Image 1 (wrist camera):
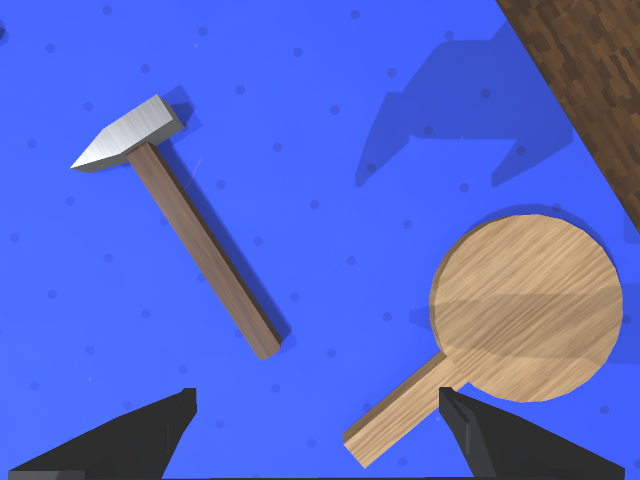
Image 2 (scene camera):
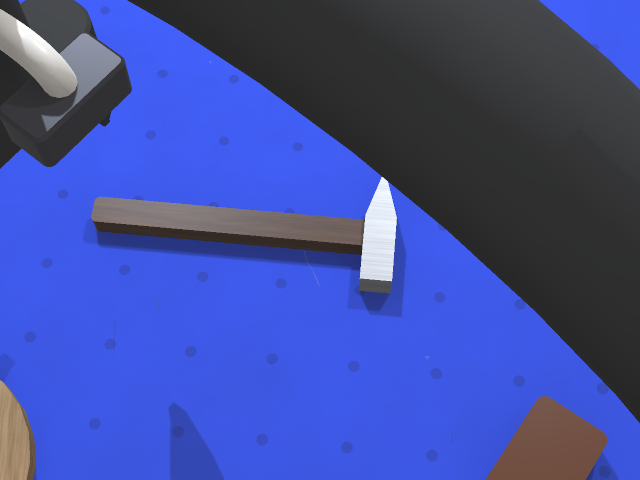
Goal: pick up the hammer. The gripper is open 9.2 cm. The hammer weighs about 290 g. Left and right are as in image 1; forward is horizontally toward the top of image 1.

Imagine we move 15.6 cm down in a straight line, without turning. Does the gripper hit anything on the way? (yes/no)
yes
